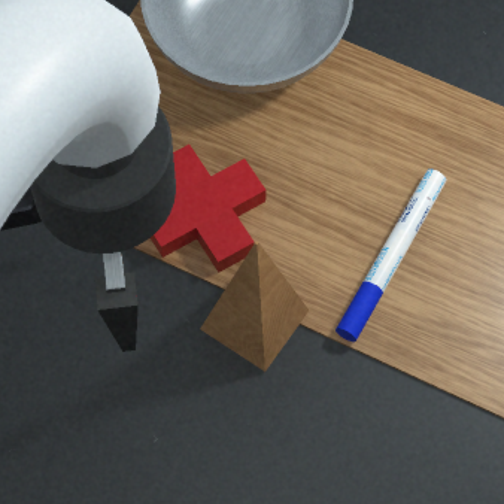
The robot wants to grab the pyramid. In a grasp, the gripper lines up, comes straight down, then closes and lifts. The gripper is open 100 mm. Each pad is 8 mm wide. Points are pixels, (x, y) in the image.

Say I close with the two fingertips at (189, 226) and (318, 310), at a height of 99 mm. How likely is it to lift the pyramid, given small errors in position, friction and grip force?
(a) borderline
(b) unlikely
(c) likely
c
